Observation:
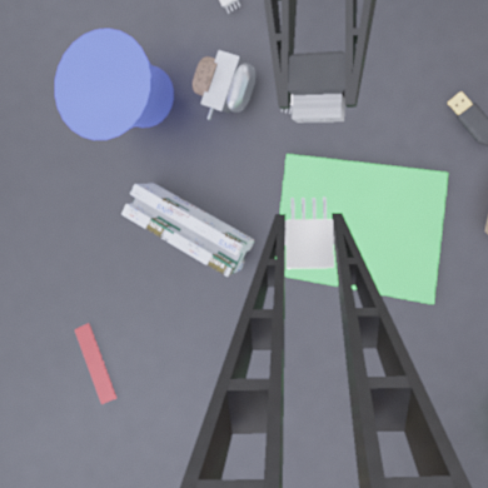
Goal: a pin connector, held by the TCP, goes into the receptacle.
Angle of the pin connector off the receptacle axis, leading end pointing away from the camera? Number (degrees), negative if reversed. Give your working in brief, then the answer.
If it were straight, the pin connector would be seen about 88° from end-on
It's seen about 84° from end-on
Its rear end leans 88 - 84 = 4° towards the camera, so its leading end points away from the camera
=> 4
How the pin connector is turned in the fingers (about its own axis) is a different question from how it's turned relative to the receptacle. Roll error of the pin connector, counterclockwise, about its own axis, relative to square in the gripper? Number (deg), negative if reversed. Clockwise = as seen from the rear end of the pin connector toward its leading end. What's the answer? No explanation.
-2
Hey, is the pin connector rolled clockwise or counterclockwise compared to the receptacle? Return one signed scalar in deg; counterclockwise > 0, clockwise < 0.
-17
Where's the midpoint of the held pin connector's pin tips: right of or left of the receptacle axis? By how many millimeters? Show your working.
Leading end at (308, 197), receptacle at (318, 120)
Gap along the axis ≈ 28.0 mm
Pushed straight in, it lands at (310, 114)
Its miss has a component of 7.7 px left
Scale that way ≈ 2.88 px/mm
Offset = 7.7 / 2.88 = 2.7 mm
=> Left, 2.7 mm
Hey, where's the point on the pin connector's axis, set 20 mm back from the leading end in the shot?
(309, 259)
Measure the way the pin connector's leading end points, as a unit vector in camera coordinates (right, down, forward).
[-0.02, -0.98, 0.21]
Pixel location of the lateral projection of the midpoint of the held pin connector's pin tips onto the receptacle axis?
(316, 198)
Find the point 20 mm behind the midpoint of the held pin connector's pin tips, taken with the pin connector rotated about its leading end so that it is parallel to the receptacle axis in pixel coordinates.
(306, 259)
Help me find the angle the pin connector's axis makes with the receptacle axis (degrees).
5 deg
